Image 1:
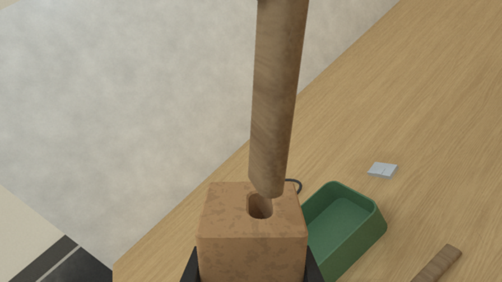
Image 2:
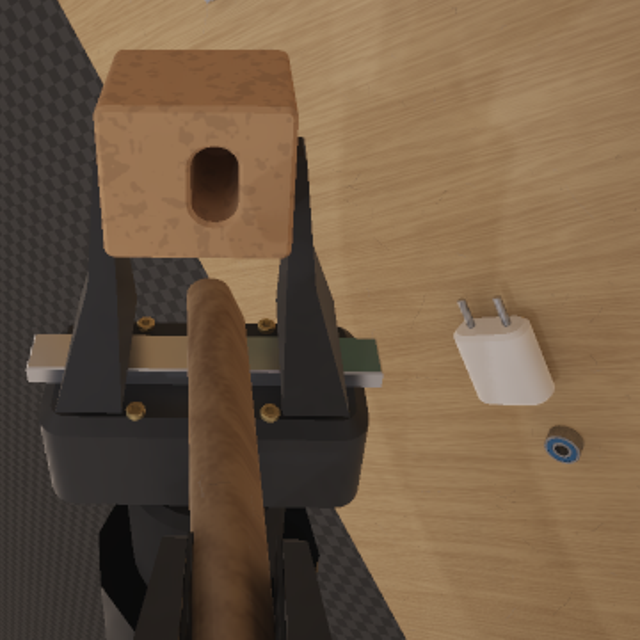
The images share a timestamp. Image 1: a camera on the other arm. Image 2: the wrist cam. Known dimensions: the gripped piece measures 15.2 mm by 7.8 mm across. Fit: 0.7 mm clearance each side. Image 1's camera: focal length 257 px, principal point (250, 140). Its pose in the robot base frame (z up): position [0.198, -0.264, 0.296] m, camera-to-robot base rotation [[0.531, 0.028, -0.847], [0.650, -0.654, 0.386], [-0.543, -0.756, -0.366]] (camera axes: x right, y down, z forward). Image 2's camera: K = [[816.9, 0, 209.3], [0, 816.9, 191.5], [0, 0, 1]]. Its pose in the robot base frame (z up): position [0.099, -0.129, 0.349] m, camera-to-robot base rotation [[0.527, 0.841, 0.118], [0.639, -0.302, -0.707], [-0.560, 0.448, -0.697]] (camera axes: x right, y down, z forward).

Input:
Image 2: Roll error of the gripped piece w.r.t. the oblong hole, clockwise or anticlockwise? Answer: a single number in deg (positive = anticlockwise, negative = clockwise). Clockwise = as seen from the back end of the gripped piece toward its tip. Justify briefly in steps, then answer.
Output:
Across its tip, its midline runs from (199, 311) to (232, 301)
Matched to the oblong hole, that would run from (198, 307) to (234, 306)
So it's rolled about 21° anticlockwise
=> 21
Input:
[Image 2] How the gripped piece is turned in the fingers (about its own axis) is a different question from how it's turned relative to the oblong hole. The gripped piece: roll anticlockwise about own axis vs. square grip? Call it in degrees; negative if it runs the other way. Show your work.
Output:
Across its tip, its midline runs from (199, 311) to (232, 301)
Square in the fingers, that would run from (198, 307) to (234, 306)
So it's rolled about 21° anticlockwise
=> 21
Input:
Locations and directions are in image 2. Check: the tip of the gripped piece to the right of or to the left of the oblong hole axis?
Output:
Right
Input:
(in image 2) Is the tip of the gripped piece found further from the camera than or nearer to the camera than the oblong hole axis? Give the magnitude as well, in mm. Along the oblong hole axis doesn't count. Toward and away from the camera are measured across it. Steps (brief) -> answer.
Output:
Image 2: tip at (216, 306), oblong hole at (214, 187)
Image 1: tip at (264, 184), oblong hole at (260, 203)
Let g be the gap along the axis, d the offset away from image 2's camera, and s the offset to the right in image 2
s ≈ 1.1 mm
In image 2 it looks 21.6 mm out along the axis: 0.49 g + 0.87 d - 0.01 s = 21.6
In image 1 it looks 5.6 mm out along the axis: 0.8 g - 0.6 d + 0.01 s = 5.6
Solving: g = 18.0 mm, d = 14.7 mm
=> 14.7 mm further
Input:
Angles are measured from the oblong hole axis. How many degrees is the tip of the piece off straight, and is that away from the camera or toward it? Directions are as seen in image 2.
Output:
4°, toward the camera
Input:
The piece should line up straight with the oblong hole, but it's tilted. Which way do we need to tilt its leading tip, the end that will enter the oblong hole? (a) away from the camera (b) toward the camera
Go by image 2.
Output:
a
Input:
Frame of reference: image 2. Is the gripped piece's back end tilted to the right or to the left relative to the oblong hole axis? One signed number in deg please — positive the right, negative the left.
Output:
3
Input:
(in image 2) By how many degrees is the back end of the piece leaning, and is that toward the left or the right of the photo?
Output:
3°, toward the right.
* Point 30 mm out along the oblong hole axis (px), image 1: (261, 130)
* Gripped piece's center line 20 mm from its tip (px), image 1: (270, 124)
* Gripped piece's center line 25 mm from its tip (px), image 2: (222, 414)
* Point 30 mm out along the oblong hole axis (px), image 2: (210, 280)
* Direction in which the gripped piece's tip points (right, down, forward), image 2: [-0.03, -0.55, 0.83]
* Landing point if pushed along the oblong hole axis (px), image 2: (217, 251)
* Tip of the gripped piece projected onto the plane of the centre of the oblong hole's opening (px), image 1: (263, 230)
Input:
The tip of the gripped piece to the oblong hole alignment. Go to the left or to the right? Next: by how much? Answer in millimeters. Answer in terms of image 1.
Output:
1.4 mm left
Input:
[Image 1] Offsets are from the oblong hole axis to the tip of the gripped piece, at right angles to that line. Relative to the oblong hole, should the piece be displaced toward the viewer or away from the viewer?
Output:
Away from the viewer
